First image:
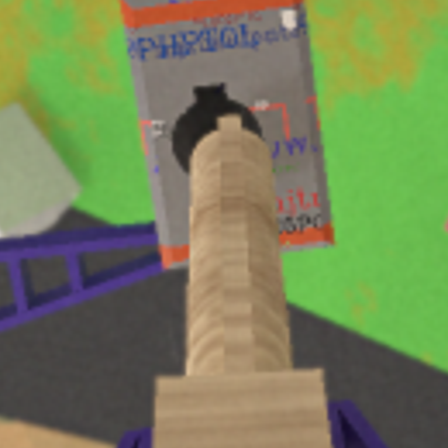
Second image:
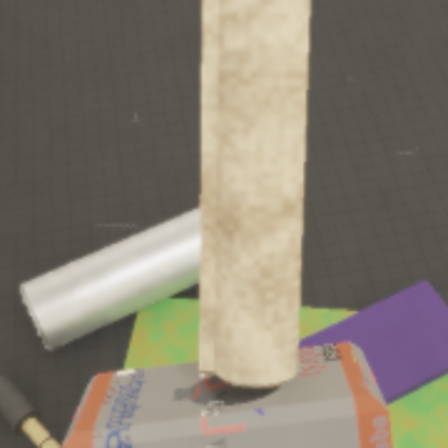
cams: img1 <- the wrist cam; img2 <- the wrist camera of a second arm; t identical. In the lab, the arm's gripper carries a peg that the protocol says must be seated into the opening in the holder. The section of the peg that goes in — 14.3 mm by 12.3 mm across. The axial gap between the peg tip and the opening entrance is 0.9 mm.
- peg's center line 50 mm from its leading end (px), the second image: (263, 27)
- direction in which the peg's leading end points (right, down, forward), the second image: [-0.02, 0.98, 0.22]
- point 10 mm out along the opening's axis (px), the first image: (217, 162)
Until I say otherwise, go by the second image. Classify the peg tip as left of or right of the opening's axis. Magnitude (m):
right, 0.003 m
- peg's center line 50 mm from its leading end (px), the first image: (239, 359)
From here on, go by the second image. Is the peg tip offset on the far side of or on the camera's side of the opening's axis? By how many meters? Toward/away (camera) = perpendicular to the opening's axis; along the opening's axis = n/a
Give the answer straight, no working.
far side, 0.002 m
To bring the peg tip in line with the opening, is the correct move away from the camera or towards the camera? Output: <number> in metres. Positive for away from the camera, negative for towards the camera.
-0.002
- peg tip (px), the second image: (255, 374)
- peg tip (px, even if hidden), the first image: (231, 161)
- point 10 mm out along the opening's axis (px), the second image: (225, 322)
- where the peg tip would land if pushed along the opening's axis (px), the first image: (231, 159)
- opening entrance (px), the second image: (234, 387)
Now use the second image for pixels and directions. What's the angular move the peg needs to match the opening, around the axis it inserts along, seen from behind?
5 degrees counterclockwise
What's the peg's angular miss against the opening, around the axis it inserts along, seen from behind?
5 degrees clockwise
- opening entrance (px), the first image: (217, 141)
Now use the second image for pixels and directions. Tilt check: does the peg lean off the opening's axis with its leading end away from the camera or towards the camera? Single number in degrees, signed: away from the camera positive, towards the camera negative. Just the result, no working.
1
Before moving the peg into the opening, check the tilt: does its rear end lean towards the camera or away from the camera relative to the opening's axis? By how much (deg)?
towards, 1°
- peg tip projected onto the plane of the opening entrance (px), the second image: (256, 380)
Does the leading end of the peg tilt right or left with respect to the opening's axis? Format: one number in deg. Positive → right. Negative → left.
-8
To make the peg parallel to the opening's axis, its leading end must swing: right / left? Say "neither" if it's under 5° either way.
right
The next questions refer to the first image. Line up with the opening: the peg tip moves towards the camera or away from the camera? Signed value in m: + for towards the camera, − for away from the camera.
0.003
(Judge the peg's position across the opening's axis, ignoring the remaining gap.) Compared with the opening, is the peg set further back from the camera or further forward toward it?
Further back
